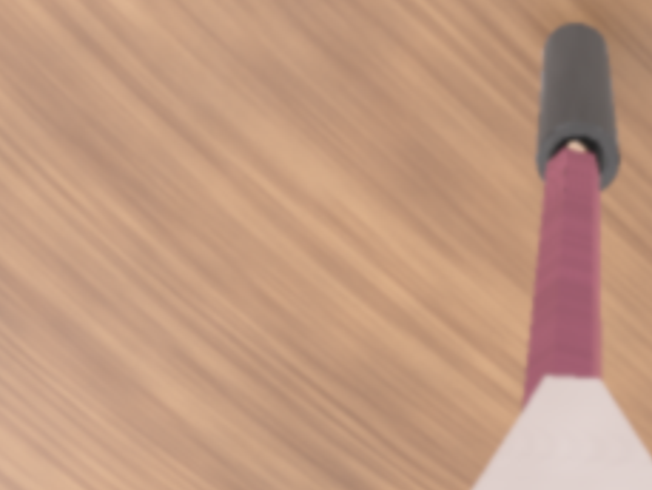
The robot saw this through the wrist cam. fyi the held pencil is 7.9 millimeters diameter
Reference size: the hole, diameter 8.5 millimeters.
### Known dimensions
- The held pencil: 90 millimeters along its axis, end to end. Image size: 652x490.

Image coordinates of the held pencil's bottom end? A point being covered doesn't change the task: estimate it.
(574, 143)
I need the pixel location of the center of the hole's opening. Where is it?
(578, 161)
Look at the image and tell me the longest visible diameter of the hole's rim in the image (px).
56
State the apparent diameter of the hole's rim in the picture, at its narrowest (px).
50
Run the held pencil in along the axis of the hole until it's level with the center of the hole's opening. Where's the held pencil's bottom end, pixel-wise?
(574, 143)
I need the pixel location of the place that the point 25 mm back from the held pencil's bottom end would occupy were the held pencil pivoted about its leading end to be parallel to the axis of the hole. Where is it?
(575, 222)
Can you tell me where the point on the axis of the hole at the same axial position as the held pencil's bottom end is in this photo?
(578, 162)
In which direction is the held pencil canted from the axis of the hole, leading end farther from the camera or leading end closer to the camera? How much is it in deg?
1° farther
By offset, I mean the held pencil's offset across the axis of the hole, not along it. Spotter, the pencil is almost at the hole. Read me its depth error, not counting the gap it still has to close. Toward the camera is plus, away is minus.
+3.1 mm
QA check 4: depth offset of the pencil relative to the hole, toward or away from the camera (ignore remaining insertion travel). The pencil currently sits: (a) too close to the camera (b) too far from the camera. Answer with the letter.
a
